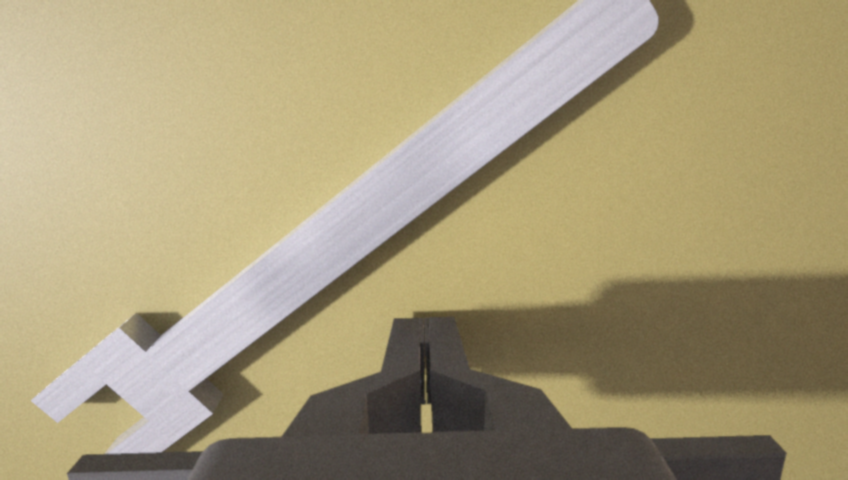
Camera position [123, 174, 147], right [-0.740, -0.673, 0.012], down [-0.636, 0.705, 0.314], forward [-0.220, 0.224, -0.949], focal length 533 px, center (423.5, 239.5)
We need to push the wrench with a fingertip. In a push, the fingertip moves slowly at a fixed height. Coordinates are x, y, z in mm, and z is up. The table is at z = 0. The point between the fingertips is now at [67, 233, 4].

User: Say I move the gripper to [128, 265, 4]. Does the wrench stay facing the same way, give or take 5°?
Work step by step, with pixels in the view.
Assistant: The push goes from [424, 347] to [194, 293].
In the view, it goes mostly left.
The center of mass is at [304, 261].
The push's line passes below the center of mass.
Pushing left, below the center of mass, turns it clockwise.
Answer: No.
